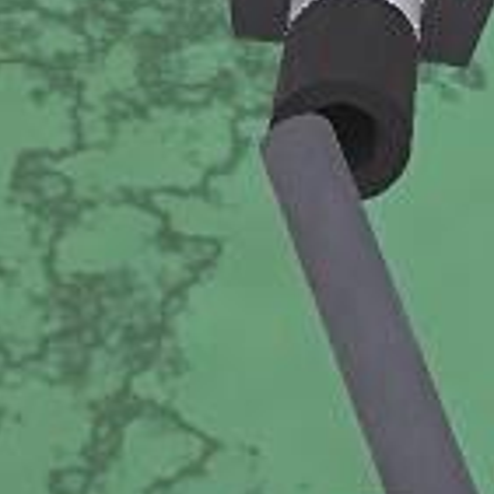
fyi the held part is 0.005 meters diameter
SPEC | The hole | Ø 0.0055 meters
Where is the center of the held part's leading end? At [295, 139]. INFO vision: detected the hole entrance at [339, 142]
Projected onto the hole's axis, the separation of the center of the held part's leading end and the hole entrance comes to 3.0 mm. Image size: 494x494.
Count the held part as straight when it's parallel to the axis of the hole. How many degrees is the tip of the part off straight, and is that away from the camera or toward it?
20°, toward the camera
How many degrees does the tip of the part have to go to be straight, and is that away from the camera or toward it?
20°, away from the camera
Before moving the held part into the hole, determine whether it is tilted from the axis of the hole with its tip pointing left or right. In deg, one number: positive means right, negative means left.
-24
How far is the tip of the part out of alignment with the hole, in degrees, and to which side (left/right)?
24 degrees, left
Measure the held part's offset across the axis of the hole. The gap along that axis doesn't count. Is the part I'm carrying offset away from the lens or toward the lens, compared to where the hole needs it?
It's offset toward the lens.
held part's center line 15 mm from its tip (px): [368, 328]
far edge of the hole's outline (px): [334, 176]
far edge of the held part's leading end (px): [286, 163]
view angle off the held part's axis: 56°
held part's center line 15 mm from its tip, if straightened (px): [274, 272]
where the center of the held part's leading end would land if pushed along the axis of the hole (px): [299, 115]
